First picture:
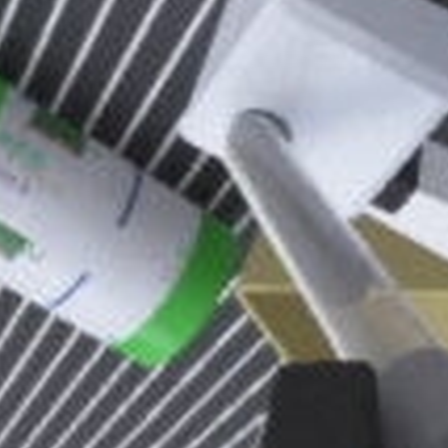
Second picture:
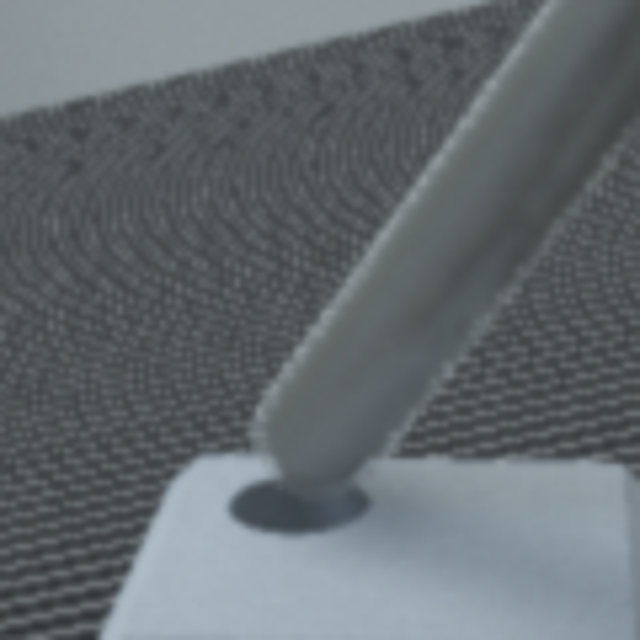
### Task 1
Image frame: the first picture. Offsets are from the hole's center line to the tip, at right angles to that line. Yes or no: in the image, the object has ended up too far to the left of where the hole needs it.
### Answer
Yes
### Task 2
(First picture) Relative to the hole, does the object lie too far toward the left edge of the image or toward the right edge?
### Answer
It lies too far toward the left edge.
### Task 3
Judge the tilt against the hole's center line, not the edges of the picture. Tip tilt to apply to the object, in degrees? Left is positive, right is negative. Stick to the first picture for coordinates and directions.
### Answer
-15°
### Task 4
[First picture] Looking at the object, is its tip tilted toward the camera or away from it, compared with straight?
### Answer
away
